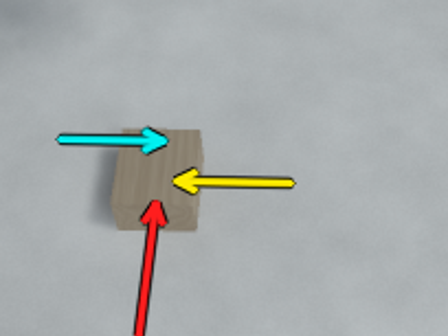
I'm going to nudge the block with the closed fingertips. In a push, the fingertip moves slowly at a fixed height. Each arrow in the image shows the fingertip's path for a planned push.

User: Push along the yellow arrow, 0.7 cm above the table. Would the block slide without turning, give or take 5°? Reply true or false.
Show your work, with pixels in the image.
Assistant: The push goes from [290, 183] to [177, 181].
In the image, it goes mostly left.
The center of mass is at [159, 179].
The push's line passes through the center of mass.
Pushing left, through the center of mass, slides it with almost no turn.
Answer: true
